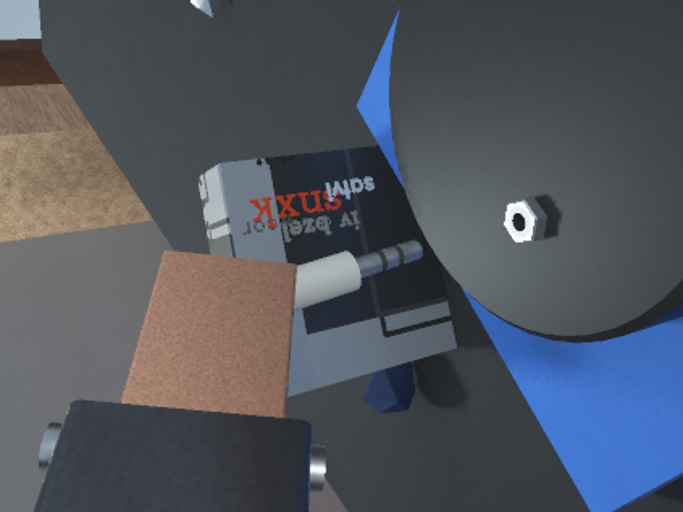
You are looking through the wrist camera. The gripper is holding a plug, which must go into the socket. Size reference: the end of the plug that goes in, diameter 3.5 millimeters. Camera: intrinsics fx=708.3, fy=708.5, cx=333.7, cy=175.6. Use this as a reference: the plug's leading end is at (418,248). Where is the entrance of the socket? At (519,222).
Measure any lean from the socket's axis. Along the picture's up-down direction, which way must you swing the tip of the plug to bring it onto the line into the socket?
Downward
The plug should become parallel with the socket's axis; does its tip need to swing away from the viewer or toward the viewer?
Away
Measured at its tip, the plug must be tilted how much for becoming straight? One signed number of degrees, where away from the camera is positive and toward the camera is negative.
+4.1°
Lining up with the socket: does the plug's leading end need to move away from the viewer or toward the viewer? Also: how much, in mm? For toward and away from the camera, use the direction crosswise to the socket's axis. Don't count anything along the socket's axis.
2.1 mm away
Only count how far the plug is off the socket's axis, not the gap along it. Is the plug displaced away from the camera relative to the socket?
No
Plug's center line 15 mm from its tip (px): (345,272)
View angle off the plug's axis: 60.3 degrees
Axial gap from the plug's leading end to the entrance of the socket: 26.3 mm
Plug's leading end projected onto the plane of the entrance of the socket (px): (527,226)
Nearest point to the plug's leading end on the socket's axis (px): (411,243)
